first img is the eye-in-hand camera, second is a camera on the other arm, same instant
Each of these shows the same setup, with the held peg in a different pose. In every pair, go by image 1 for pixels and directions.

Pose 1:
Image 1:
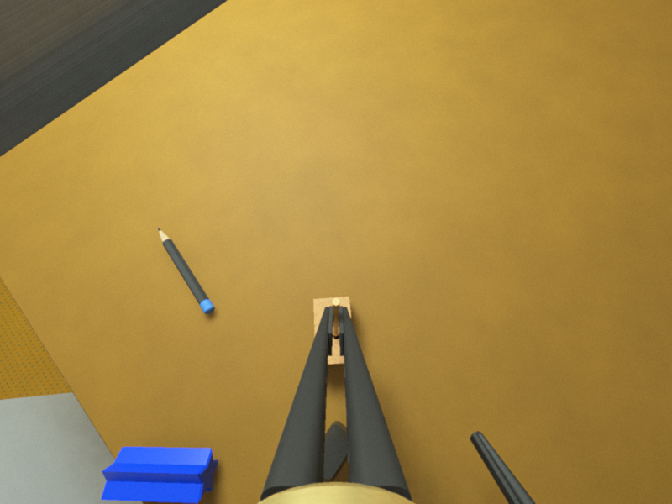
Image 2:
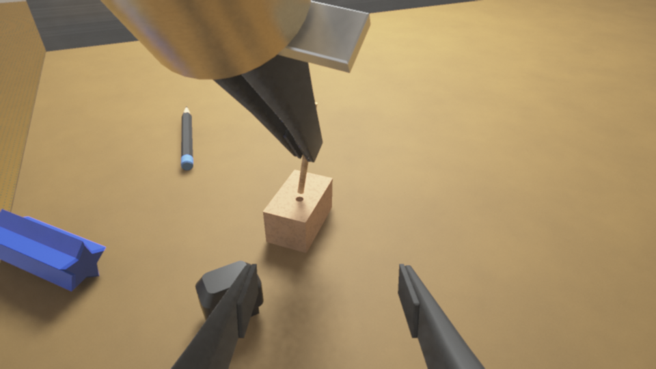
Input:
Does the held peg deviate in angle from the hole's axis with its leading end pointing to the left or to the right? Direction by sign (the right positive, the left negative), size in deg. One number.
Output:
-4
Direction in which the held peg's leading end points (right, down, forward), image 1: [0.00, 0.54, 0.84]

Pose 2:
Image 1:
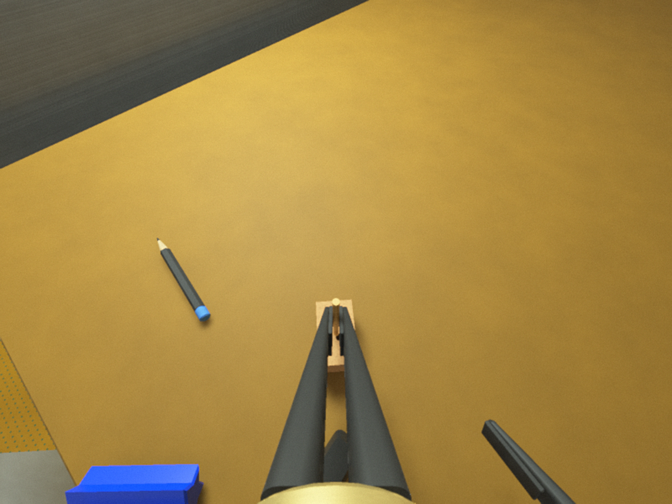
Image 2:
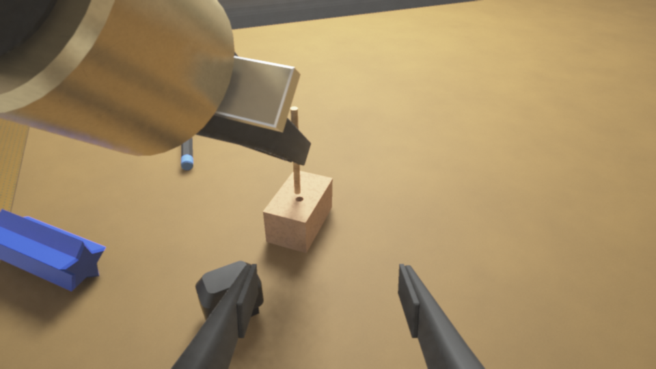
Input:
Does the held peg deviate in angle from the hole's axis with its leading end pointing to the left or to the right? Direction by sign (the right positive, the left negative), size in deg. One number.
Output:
0
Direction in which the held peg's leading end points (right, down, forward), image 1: [0.00, 0.54, 0.84]

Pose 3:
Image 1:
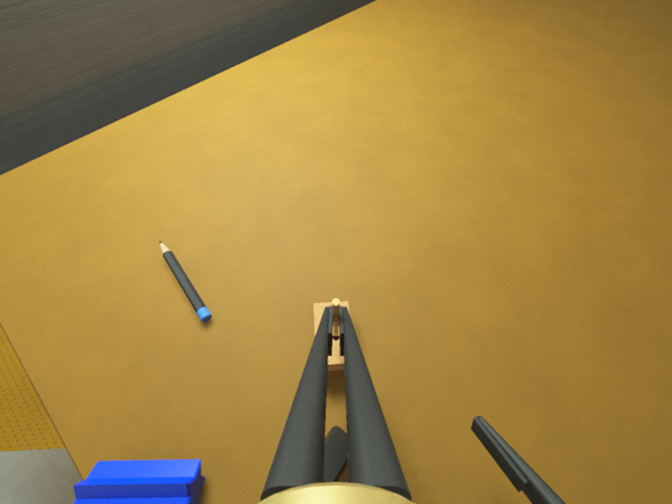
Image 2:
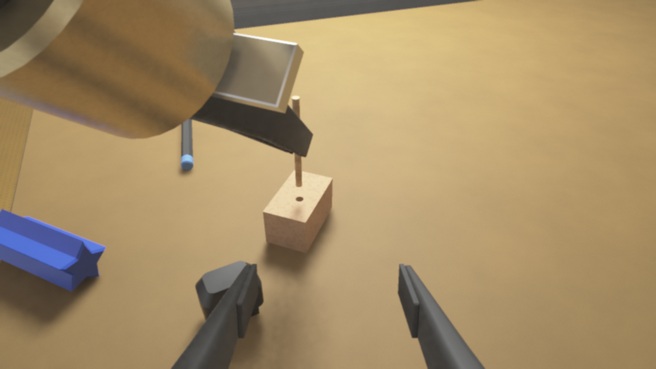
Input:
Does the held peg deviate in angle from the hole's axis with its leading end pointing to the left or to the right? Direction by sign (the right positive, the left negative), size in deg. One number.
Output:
0
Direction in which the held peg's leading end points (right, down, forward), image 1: [0.00, 0.54, 0.84]
